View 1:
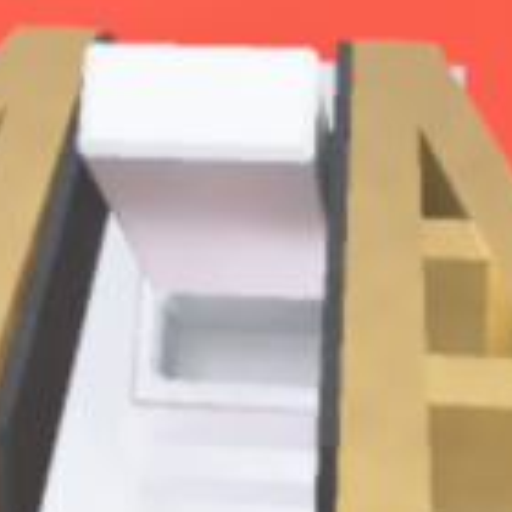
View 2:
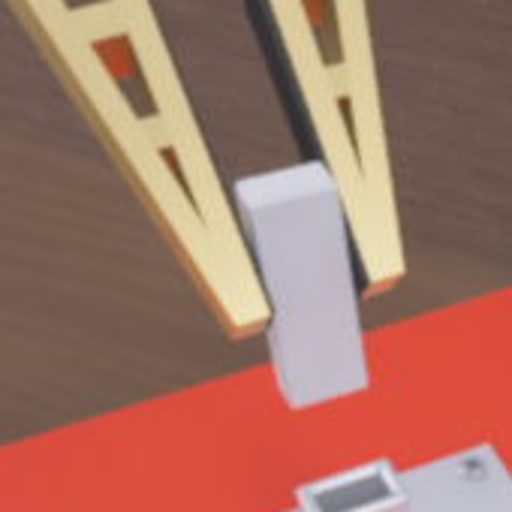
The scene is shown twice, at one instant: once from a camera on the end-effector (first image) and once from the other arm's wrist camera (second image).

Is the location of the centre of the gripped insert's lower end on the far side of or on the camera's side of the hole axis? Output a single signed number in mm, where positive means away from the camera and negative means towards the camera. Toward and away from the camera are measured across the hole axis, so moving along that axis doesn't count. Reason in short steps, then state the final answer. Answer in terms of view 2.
View 2: tip at [324, 389], hole at [352, 491]
View 1: tip at [248, 250], hole at [248, 336]
Let g be the gap along the axis, d the offset away from view 2's camera, and s the offset to the right in view 2
s ≈ -0.9 mm
In view 2 it looks 13.5 mm out along the axis: 0.73 g + 0.68 d = 13.5
In view 1 it looks 4.5 mm out along the axis: 0.23 g - 0.84 d + 0.49 s = 4.5
Solving: g = 19.1 mm, d = -0.7 mm
=> -0.7
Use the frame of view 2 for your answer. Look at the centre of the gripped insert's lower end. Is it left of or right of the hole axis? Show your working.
Tip at [324, 389], hole at [352, 491]
Gap along the axis ≈ 19.1 mm
Pushed straight in, it lands at [346, 496]
Its miss has a component of 6.4 px left
Scale that way ≈ 6.82 px/mm
Offset = 6.4 / 6.82 = 0.9 mm
=> Left
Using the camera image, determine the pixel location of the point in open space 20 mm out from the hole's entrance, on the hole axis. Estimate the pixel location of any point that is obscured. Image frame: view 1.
[227, 254]
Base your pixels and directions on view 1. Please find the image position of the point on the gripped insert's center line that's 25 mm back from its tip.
[203, 118]
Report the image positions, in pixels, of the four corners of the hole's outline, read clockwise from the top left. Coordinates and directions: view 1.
[163, 287], [337, 295], [335, 386], [157, 378]
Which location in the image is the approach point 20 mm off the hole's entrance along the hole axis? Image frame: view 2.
[329, 378]
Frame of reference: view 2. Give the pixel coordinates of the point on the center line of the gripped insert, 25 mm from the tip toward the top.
[290, 207]
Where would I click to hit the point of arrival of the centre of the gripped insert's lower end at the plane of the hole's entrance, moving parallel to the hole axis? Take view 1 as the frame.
[265, 329]
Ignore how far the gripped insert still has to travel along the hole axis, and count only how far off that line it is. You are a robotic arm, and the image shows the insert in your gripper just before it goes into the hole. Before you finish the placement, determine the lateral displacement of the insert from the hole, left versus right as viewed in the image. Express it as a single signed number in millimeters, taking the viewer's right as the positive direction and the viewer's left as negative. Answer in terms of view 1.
+1.1 mm
